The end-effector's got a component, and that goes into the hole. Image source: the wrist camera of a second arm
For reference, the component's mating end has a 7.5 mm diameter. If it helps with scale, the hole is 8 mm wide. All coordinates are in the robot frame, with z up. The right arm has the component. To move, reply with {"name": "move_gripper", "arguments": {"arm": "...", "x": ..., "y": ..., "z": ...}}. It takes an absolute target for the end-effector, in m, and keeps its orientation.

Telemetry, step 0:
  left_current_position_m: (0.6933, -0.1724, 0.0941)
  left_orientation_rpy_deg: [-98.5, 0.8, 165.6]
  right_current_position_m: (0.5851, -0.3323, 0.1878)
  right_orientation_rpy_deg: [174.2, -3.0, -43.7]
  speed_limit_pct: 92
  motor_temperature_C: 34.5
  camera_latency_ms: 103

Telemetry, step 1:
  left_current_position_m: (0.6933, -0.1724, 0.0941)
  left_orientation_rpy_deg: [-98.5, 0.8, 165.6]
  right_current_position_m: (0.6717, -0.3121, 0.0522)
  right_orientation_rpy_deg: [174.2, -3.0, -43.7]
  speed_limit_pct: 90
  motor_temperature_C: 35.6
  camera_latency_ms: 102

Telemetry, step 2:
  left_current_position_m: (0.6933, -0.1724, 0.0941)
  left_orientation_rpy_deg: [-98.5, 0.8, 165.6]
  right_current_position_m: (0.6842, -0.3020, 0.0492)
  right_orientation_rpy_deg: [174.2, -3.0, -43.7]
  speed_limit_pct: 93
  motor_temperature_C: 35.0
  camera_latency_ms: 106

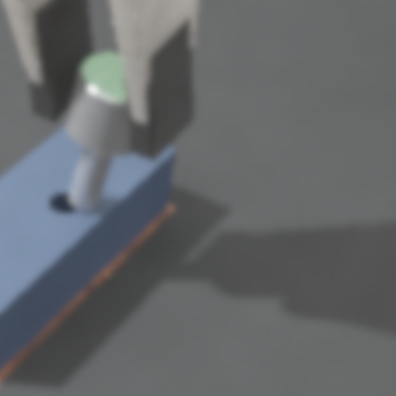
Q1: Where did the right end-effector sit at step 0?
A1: (0.5851, -0.3323, 0.1878)
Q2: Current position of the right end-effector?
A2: (0.6842, -0.3020, 0.0492)
